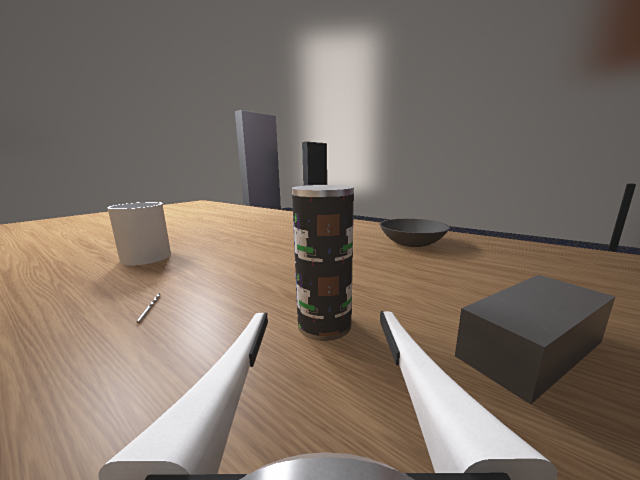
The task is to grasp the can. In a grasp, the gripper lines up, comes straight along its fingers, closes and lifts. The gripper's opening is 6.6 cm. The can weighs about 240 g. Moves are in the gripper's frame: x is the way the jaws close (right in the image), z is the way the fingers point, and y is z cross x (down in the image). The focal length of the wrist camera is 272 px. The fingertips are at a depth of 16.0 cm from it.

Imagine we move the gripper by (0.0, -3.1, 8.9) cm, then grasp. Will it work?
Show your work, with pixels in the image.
Open fingertips: (285, 230) and (360, 229)
Their height above the table: 9.8 cm
Way in: clear.
The fingers overlap it by 2.0 cm from their tips.
Width at the pads: 5.0 cm
Once gripped, the pads press on it about 15° from head-on.
Weight: about 240 g
Center of mass: (323, 260)
The pads can hold that.
Answer: Yes

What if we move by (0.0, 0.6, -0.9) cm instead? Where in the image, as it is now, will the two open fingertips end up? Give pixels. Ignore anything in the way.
(265, 335) and (382, 334)

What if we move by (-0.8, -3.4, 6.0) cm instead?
(269, 235) and (355, 234)

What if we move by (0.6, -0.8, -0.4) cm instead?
(276, 308) and (393, 306)

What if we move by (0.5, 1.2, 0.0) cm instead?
(277, 335) and (387, 333)

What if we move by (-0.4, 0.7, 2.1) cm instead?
(268, 308) and (367, 307)

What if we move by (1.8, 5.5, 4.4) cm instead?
(305, 348) and (388, 347)

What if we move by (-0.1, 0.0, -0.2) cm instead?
(265, 319) and (379, 318)

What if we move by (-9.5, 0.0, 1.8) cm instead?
(128, 303) and (228, 302)
